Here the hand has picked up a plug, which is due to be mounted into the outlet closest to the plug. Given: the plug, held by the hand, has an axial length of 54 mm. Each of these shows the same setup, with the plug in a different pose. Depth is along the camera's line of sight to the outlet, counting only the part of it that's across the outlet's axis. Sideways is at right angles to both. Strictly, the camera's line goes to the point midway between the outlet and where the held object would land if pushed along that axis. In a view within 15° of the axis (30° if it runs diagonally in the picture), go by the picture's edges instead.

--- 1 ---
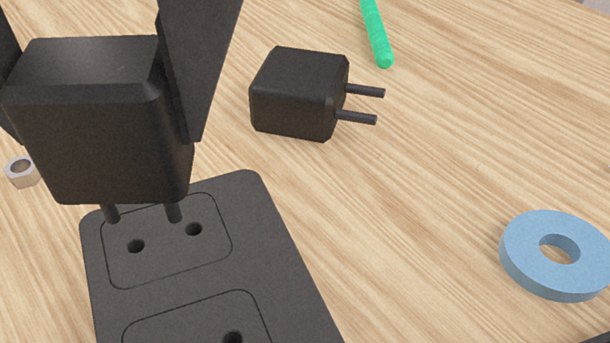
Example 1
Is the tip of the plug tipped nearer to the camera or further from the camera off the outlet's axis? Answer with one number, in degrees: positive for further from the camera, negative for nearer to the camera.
0

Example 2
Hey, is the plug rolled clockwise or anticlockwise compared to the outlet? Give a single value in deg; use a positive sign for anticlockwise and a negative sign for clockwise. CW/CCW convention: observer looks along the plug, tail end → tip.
-21

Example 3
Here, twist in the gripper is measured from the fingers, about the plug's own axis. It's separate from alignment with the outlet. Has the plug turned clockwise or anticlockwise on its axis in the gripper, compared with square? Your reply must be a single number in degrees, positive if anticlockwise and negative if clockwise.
0
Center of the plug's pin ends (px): (144, 219)
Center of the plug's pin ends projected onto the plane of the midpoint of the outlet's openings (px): (151, 239)
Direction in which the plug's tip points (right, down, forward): [0.04, 0.61, 0.79]

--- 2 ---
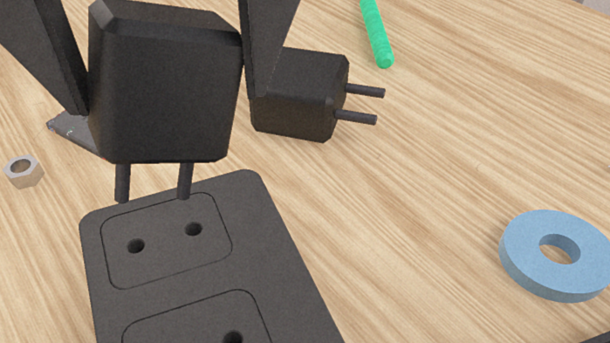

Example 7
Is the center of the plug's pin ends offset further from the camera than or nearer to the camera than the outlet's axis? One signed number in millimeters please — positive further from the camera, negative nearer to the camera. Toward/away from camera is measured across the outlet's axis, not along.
+6.0

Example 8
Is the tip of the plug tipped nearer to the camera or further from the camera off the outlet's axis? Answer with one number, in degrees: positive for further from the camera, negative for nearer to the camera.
-10

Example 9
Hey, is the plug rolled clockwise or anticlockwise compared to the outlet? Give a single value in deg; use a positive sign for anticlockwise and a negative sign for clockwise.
+4

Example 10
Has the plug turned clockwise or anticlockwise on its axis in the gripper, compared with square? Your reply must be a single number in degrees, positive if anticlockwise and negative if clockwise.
+20
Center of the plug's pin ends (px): (152, 199)
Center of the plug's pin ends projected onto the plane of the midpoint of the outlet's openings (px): (161, 224)
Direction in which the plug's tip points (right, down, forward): [-0.21, 0.79, 0.57]

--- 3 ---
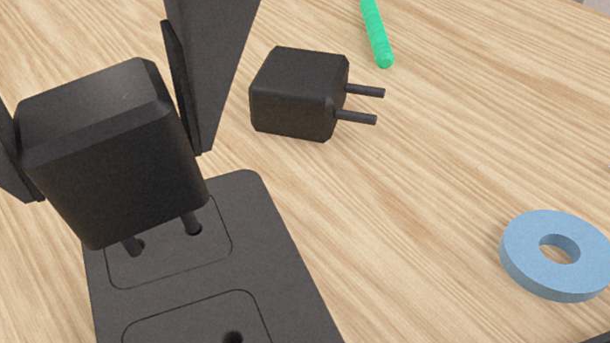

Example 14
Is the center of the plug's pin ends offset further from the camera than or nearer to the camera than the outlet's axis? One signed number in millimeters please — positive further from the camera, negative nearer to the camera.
-4.0

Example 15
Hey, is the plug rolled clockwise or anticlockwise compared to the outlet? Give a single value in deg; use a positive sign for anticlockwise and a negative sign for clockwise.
+2

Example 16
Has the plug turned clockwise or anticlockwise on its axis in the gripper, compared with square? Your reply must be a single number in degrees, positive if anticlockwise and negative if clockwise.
0
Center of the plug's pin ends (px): (165, 240)
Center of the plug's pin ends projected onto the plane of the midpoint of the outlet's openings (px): (167, 246)
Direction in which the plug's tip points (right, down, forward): [0.16, 0.57, 0.80]

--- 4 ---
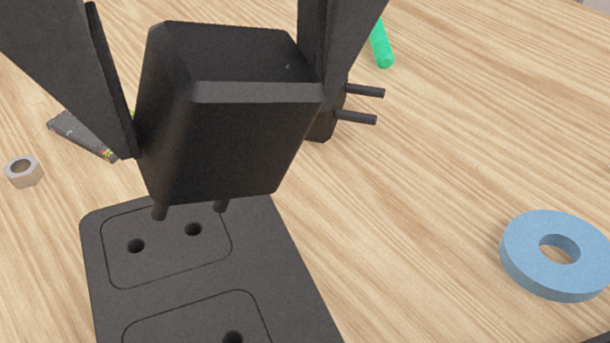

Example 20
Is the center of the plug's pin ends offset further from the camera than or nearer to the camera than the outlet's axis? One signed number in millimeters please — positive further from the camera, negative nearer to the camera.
-6.6

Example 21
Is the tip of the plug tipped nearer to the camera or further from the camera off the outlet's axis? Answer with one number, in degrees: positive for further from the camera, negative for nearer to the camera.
+8

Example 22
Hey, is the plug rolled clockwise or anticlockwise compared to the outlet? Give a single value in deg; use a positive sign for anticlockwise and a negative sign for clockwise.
+5

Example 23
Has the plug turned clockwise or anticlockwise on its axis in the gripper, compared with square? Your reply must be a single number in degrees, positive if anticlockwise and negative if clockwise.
+6
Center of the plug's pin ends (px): (189, 212)
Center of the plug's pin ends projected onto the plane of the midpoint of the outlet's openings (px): (197, 244)
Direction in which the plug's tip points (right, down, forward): [-0.34, 0.57, 0.75]

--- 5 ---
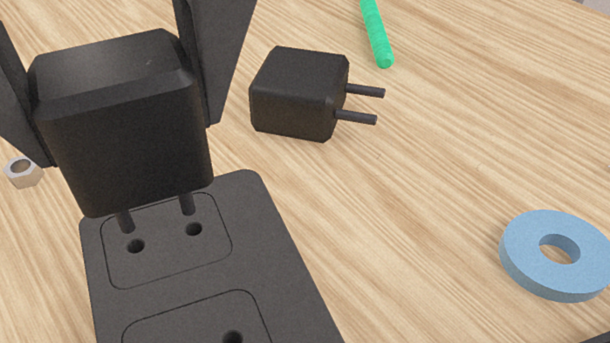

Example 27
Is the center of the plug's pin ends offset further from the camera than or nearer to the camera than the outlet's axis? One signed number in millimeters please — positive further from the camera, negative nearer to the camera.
0.0

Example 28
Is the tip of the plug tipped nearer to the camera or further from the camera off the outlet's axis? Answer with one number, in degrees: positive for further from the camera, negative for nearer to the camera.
0

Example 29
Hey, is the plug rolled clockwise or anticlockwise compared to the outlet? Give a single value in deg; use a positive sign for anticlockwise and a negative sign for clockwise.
0

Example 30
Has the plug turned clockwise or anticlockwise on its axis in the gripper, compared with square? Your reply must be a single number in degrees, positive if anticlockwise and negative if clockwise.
0
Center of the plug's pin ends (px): (159, 220)
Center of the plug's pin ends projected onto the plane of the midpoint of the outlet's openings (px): (164, 237)
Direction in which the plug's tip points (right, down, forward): [0.04, 0.61, 0.79]

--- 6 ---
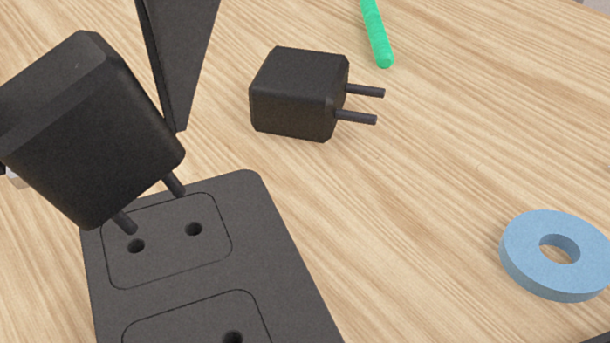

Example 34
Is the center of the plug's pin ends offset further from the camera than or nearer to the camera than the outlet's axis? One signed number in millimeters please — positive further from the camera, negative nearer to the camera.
+5.6

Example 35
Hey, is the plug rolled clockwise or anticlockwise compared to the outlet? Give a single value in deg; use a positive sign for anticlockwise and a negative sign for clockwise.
+14

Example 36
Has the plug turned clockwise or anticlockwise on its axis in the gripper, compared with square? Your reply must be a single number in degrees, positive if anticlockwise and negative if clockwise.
+17
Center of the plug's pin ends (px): (156, 211)
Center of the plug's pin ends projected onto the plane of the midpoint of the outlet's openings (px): (161, 225)
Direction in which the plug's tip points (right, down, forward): [0.31, 0.50, 0.81]

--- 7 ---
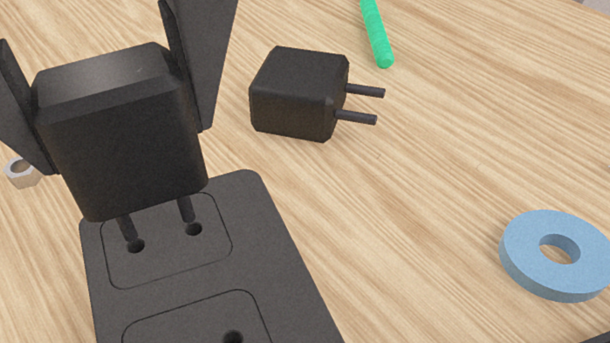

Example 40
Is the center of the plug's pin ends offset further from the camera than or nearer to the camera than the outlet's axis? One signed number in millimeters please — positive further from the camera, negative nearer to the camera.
+2.1

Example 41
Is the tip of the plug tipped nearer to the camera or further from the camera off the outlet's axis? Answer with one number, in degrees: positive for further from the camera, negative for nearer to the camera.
-6

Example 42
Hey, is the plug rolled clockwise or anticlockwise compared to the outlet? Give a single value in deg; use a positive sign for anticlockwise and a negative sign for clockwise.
0

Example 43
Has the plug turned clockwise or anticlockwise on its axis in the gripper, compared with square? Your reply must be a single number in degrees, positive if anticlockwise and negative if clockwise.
0
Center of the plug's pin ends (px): (161, 228)
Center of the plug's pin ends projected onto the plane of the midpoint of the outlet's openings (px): (162, 232)
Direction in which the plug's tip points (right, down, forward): [0.11, 0.67, 0.74]

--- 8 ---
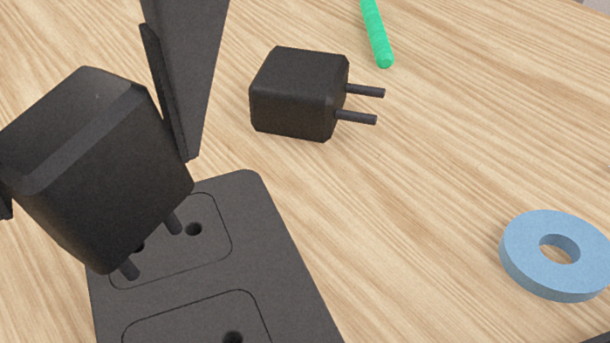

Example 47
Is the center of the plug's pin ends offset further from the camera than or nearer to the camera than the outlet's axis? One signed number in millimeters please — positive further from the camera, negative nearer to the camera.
-8.1

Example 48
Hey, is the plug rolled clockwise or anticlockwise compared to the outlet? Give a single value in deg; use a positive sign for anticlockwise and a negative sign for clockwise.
+31

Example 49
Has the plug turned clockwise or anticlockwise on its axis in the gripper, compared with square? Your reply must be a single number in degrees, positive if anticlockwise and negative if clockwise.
+27
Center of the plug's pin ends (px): (155, 252)
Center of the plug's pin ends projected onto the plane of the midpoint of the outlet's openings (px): (158, 260)
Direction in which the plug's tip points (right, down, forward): [0.21, 0.56, 0.80]
